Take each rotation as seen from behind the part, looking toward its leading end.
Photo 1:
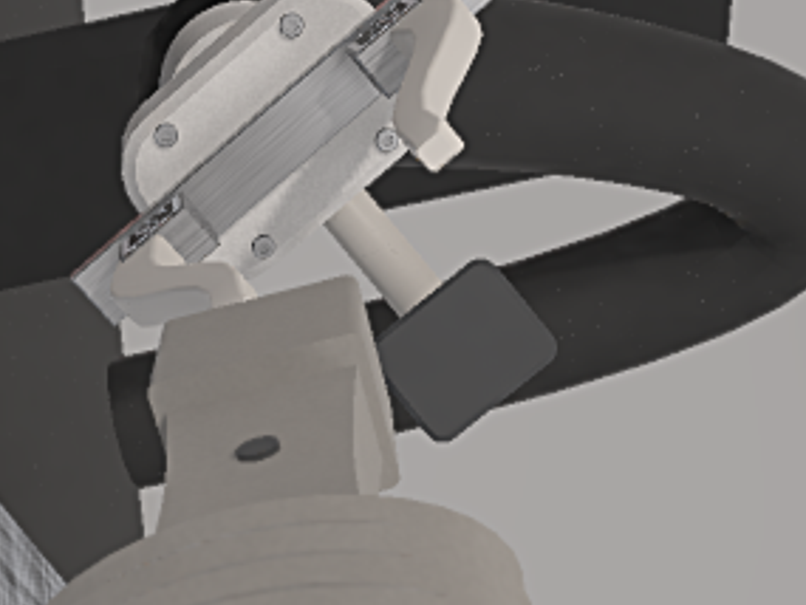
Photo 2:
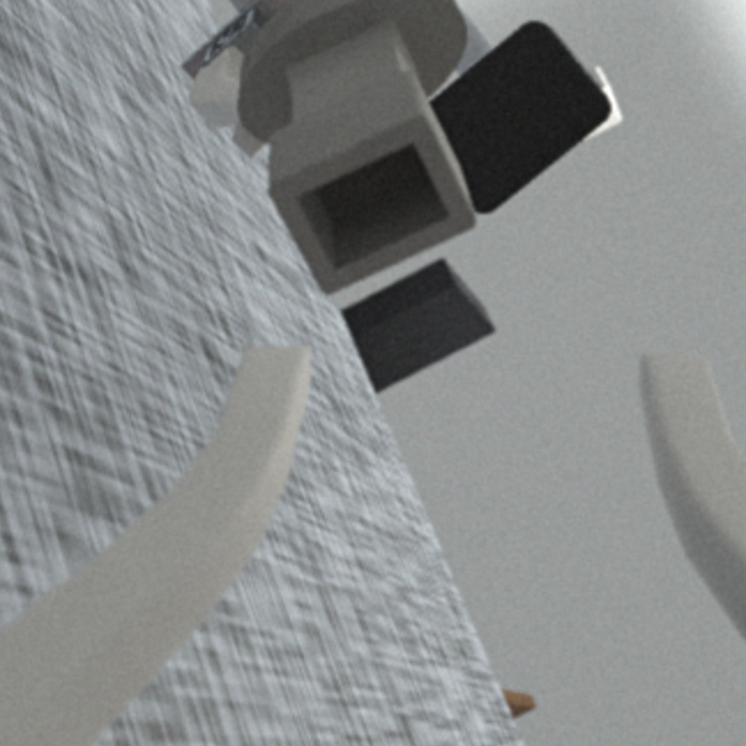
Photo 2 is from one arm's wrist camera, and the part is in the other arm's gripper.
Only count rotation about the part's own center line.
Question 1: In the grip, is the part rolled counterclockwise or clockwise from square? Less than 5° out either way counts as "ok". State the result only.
Counterclockwise
